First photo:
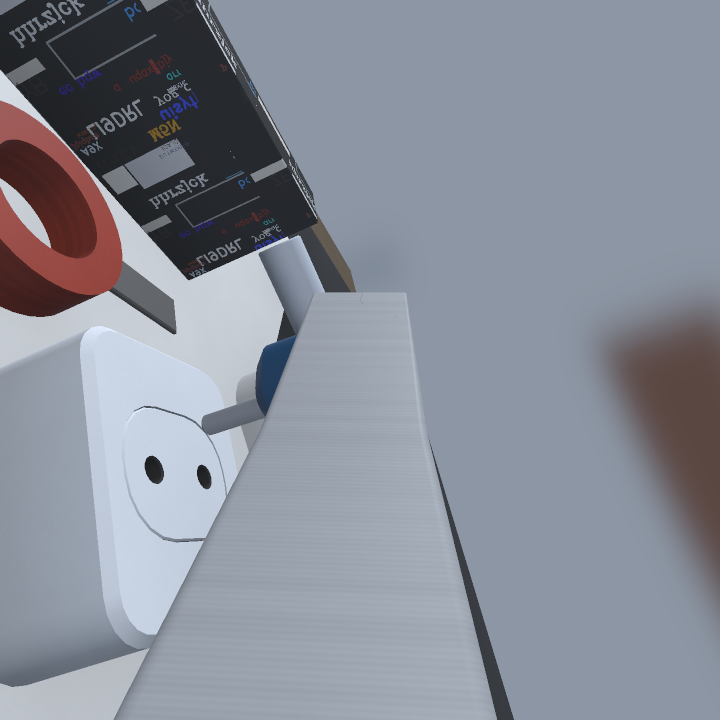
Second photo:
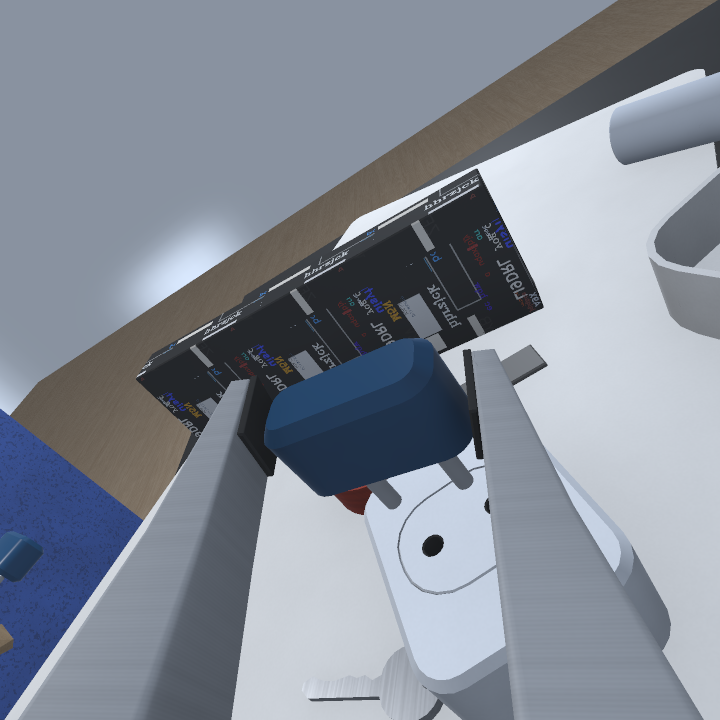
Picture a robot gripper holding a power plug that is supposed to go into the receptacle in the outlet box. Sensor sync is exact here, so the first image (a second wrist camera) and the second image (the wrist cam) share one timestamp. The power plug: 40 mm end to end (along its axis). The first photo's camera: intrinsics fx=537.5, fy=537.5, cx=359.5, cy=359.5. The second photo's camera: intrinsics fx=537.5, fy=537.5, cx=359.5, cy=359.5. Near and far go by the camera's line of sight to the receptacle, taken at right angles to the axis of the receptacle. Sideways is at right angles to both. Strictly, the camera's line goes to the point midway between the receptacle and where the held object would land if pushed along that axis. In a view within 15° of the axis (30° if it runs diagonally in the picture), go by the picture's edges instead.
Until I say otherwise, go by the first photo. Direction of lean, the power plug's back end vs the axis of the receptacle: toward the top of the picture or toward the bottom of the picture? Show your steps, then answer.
Tip at (230, 448)
10 mm back along its center line: (270, 435)
If it were straight, that would be at (270, 433)
The difference has a component of 2.2 px toward the bottom of the picture
At about 4.62 px/mm, that's 2.2 / 4.62 = 0.5 mm
Its back end leans asin(0.5 / 10) = 3° that way, so its tip points toward the top of the picture
Final answer: down
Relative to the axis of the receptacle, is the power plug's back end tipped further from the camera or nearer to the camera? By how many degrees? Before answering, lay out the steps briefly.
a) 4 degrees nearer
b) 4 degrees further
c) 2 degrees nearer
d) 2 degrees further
If it were straight, the power plug would be seen about 64° from end-on
It's seen about 62° from end-on
Its back end leans 64 - 62 = 2° nearer to the camera, so its tip points further from the camera
Final answer: c
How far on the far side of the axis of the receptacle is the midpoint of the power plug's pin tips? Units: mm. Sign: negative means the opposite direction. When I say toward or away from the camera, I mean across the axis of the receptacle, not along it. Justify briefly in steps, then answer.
The first photo: tip at (230, 448), receptacle at (181, 473)
The second photo: tip at (429, 493), receptacle at (464, 524)
Let g be the gap along the axis, d the offset away from the first photo's camera, and s the offset downward in the first photo
s ≈ -1.4 mm
In the first photo it looks 11.3 mm out along the axis: 0.85 g + 0.53 d = 11.3
In the second photo it looks -1.8 mm across the axis (right is positive): 0.99 d + 0.17 s = -1.8
Solving: g = 14.3 mm, d = -1.6 mm
Final answer: -1.6
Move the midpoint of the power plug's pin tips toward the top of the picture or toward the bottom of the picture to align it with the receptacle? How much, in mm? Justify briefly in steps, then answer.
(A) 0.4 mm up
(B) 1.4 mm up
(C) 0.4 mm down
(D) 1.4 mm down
Tip at (230, 448), receptacle at (181, 473)
Gap along the axis ≈ 14.2 mm
Pushed straight in, it lands at (175, 468)
Its miss has a component of 6.4 px toward the top of the picture
Scale that way ≈ 4.42 px/mm
Offset = 6.4 / 4.42 = 1.4 mm
Final answer: D
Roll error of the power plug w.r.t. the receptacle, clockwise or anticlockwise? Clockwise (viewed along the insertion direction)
clockwise
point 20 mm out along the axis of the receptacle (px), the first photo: (258, 445)
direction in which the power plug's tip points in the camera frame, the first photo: [-0.93, 0.31, 0.22]
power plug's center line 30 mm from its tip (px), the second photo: (362, 415)
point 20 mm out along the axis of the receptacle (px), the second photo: (425, 476)
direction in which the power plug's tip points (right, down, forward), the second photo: [0.54, 0.67, 0.51]
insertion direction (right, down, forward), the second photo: [0.54, 0.70, 0.46]
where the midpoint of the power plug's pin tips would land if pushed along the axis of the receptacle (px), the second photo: (456, 526)
